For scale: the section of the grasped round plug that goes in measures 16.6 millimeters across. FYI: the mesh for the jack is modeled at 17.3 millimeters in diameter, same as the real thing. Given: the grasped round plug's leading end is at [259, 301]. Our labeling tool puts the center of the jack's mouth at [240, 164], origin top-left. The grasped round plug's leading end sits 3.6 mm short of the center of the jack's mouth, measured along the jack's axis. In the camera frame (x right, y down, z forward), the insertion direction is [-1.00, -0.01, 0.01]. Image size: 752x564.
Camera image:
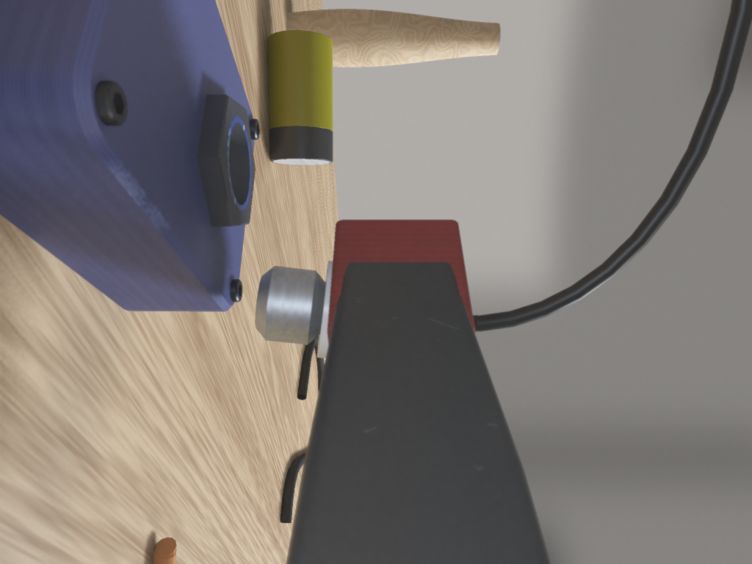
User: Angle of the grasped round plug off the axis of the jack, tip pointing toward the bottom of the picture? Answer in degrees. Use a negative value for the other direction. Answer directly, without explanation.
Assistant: -7
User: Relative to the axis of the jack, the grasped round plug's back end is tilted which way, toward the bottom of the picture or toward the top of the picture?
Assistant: Down
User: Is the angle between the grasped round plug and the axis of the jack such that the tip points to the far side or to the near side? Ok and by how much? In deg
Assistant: Near side, 6 deg
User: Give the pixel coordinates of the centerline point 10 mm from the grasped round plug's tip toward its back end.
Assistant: [304, 306]
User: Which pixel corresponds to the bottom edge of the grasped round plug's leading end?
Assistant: [256, 327]
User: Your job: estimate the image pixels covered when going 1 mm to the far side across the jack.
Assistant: 1.3
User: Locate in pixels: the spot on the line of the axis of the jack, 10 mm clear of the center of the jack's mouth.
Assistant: [286, 164]
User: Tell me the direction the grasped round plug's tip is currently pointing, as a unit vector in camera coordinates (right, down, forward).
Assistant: [-0.99, -0.12, -0.11]
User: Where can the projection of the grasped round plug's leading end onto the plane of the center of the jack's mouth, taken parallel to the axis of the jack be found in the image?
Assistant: [242, 301]
